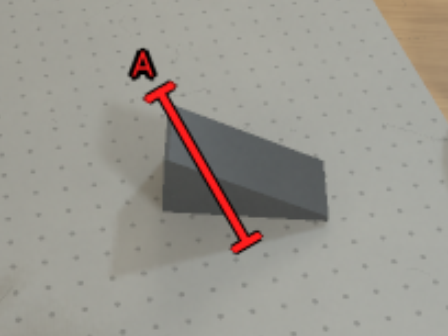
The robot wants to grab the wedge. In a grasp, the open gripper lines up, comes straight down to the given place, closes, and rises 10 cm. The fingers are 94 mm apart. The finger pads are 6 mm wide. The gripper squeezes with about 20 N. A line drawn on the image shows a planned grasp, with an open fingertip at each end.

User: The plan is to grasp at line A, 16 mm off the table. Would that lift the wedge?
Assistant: Yes.
